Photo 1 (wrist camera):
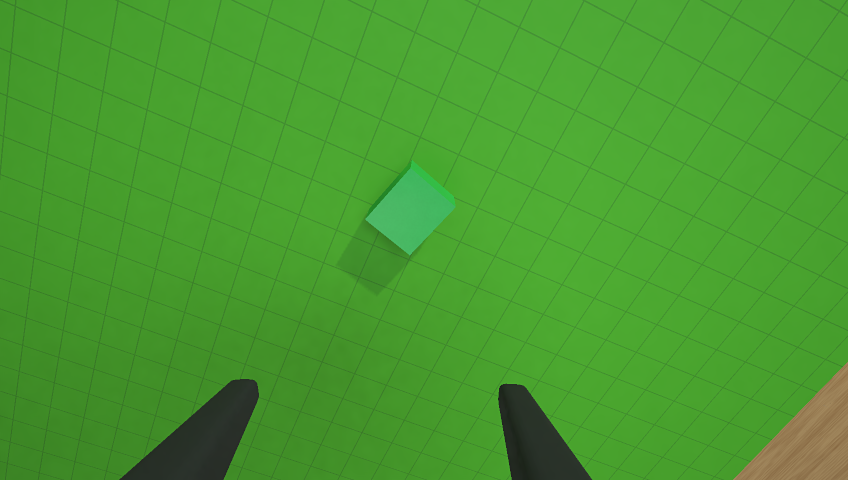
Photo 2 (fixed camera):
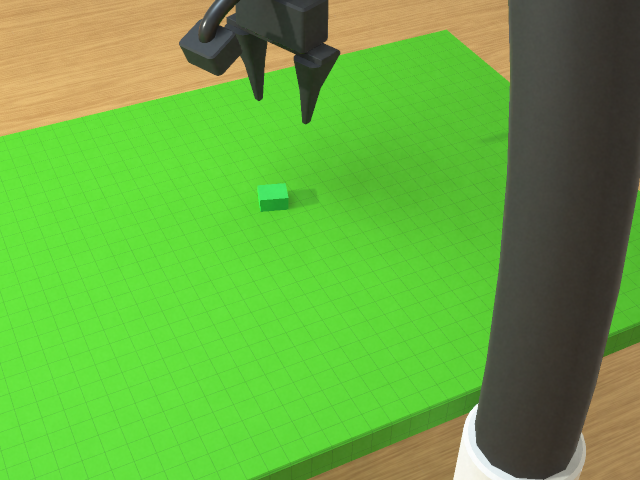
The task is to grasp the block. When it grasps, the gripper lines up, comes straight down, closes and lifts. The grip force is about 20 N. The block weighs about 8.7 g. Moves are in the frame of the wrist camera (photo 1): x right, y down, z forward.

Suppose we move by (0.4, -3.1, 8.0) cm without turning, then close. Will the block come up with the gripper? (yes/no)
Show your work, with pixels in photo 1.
Open fingertips: (341, 246) and (474, 248)
Their height above the table: 1.9 cm
Way in: clear.
Between the pads: nothing. They close 0.5 cm short of it.
Answer: no

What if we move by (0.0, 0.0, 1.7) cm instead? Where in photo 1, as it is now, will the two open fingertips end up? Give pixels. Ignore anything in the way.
(280, 369) and (486, 372)

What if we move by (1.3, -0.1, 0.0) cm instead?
(315, 386) and (555, 390)
